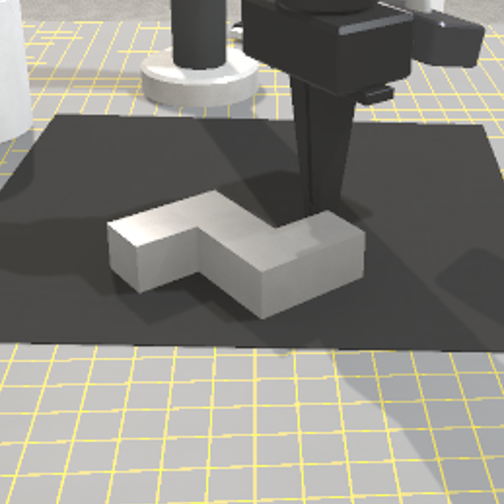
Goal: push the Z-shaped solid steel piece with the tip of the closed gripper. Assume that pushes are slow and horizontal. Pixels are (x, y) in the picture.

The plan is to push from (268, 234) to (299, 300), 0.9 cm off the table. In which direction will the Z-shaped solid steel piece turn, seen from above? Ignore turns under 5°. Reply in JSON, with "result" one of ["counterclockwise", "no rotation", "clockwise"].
{"result": "clockwise"}

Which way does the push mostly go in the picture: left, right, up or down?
down
